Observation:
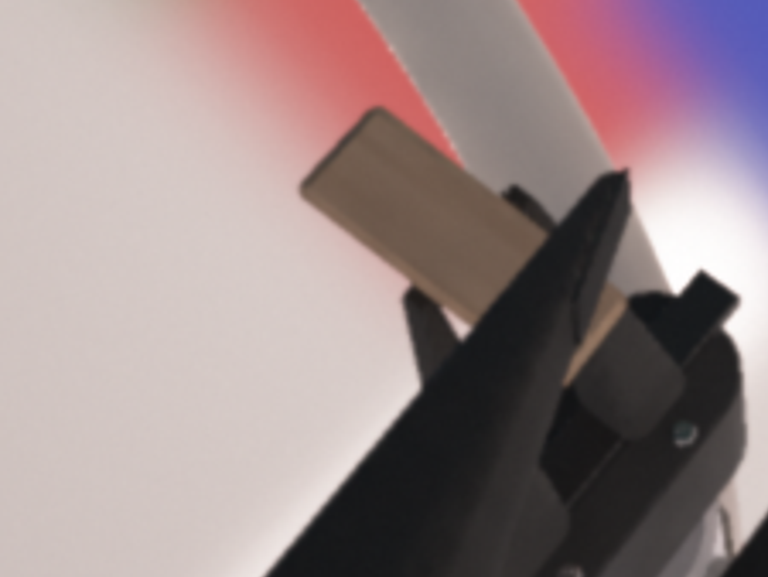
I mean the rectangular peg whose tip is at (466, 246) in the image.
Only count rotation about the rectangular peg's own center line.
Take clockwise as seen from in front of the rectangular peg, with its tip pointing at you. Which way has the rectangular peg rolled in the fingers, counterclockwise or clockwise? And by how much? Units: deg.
Counterclockwise, 4°
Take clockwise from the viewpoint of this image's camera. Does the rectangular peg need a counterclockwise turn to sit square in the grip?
No
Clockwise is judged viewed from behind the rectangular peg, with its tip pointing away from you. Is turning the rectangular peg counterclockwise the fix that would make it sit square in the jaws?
Yes
